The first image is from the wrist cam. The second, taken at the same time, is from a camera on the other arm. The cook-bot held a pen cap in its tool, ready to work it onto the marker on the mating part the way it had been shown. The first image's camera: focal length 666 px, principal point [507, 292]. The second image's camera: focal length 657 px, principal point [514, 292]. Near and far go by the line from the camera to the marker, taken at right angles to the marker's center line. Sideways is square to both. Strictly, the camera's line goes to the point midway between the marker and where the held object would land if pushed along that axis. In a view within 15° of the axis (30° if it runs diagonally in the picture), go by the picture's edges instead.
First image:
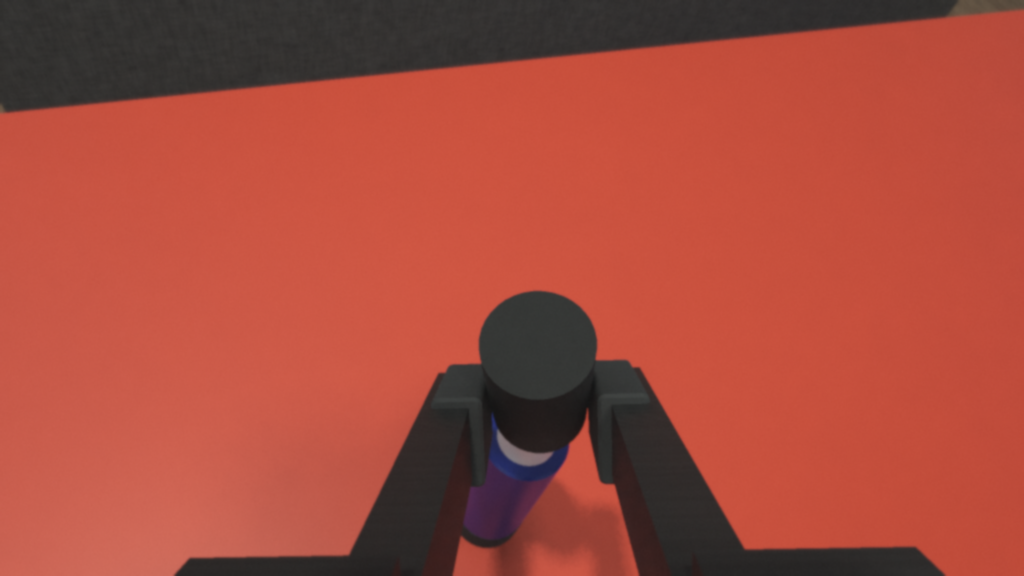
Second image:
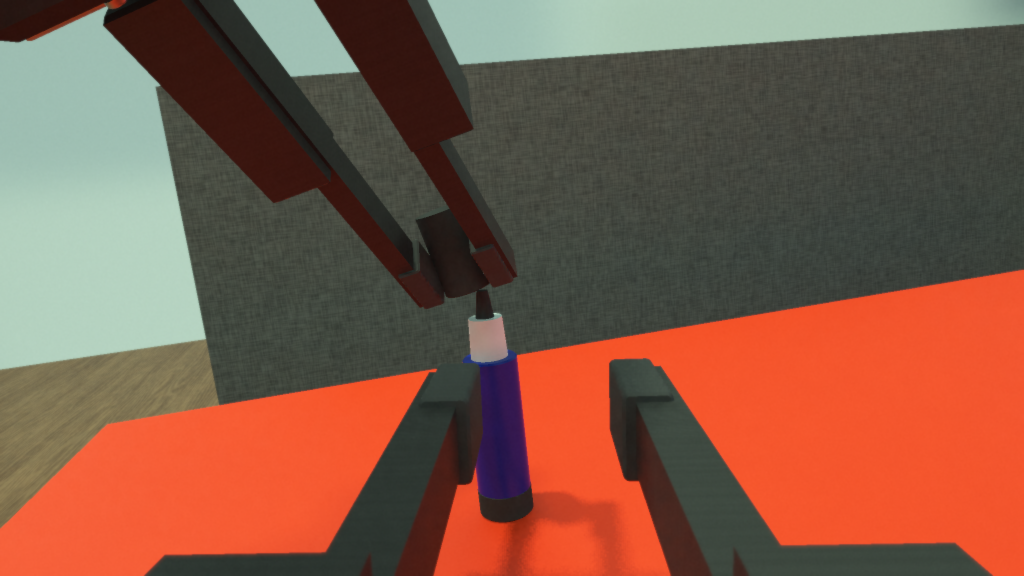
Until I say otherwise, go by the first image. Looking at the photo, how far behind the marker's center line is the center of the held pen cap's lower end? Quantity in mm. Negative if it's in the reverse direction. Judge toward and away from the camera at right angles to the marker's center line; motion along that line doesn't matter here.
-5.9
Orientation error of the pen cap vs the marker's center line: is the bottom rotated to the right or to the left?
Right
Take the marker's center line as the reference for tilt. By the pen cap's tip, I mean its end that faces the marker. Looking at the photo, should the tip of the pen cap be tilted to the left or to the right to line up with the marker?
To the left.
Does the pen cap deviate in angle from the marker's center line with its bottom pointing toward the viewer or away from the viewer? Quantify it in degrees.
11° away
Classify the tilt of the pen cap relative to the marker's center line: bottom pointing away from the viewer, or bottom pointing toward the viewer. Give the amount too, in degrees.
11° away
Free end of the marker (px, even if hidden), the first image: [552, 388]
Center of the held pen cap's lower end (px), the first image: [539, 406]
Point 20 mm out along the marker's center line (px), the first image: [579, 337]
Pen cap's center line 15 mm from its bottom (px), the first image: [538, 377]
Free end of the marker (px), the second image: [481, 290]
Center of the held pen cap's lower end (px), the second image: [469, 287]
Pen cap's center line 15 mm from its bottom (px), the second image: [454, 248]
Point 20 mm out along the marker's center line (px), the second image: [475, 234]
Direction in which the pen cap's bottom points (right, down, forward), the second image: [0.34, 0.91, 0.24]
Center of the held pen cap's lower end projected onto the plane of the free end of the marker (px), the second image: [470, 294]
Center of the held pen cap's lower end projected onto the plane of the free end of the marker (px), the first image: [537, 411]
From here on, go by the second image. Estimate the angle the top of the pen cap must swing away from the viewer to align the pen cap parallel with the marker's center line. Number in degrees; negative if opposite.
3
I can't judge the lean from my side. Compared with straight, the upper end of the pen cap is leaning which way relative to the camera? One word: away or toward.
toward
